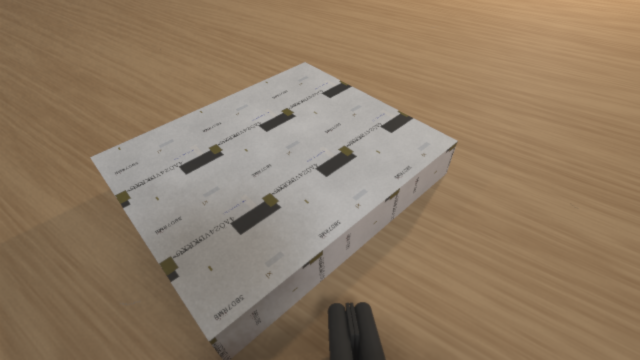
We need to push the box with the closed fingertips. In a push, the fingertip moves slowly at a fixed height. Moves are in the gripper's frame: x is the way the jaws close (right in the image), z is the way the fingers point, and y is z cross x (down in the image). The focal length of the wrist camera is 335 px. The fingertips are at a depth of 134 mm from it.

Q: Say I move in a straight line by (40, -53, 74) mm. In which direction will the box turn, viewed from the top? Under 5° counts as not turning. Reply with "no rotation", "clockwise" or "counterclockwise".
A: counterclockwise
